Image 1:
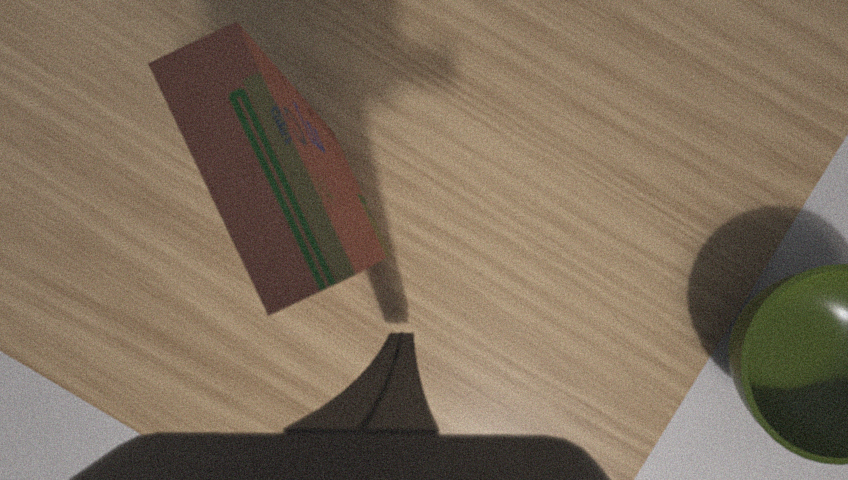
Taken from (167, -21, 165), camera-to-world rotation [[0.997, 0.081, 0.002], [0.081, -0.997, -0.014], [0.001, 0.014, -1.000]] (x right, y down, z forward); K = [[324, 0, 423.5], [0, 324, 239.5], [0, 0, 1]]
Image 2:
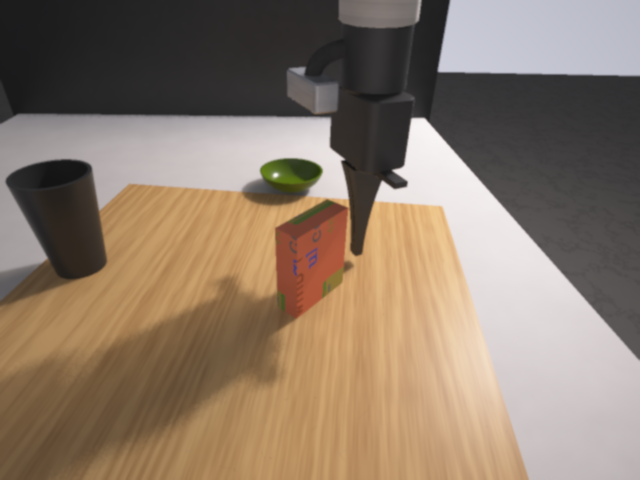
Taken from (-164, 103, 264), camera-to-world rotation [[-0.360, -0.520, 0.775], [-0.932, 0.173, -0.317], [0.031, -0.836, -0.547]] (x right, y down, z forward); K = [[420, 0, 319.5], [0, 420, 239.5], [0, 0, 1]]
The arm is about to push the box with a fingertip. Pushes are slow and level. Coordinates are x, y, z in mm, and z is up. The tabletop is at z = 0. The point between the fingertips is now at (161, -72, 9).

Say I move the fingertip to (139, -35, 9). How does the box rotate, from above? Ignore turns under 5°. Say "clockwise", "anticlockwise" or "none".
none

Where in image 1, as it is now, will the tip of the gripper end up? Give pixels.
(363, 260)

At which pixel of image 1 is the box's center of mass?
(312, 192)
